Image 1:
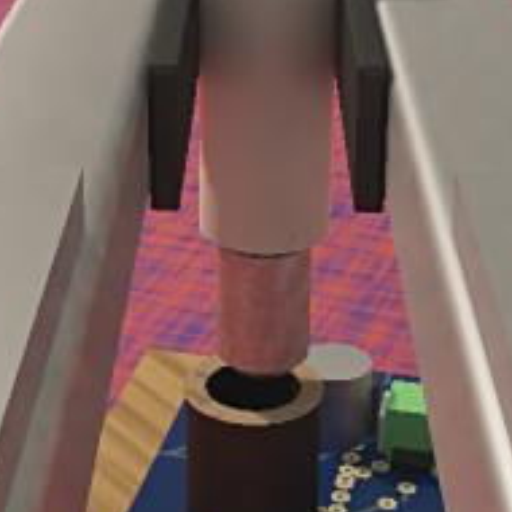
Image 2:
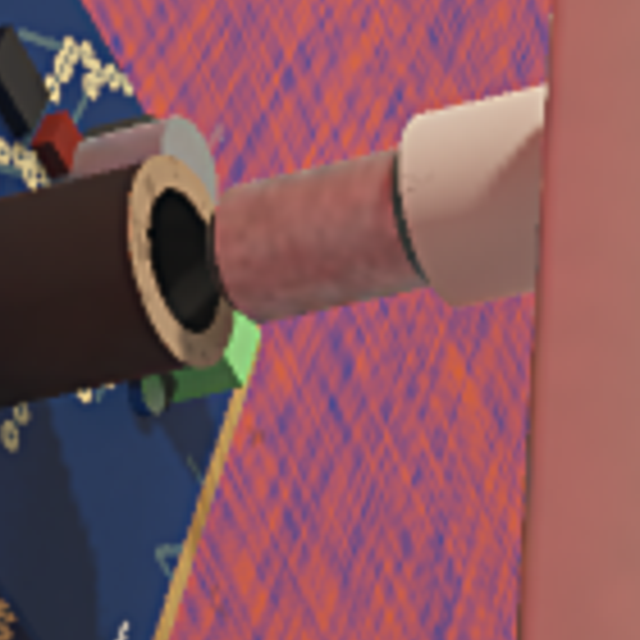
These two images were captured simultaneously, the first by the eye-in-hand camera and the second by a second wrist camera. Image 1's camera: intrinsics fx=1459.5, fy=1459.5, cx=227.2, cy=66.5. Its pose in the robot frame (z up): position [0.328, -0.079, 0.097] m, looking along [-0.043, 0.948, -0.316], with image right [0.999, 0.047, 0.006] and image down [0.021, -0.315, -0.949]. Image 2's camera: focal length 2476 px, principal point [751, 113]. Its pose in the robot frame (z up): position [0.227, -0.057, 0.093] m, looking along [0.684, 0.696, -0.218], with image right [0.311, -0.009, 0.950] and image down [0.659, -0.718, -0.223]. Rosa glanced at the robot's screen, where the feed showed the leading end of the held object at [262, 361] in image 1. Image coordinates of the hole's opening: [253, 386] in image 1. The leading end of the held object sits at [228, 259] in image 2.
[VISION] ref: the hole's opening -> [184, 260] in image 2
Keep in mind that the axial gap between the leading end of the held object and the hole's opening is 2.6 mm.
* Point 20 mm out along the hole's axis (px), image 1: [256, 189]
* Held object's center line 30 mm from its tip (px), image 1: [267, 57]
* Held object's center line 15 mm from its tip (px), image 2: [456, 207]
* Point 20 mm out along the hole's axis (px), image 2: [488, 189]
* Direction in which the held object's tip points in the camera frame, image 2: [-0.95, 0.22, 0.22]
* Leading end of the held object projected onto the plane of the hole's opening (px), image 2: [190, 268]
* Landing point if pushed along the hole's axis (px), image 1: [262, 386]
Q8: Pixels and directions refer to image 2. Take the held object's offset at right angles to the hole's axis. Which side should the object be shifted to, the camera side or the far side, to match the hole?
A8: The camera side, 1 mm.
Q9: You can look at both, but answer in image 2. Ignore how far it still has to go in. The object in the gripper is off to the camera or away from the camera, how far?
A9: Away from the camera, 1 mm.
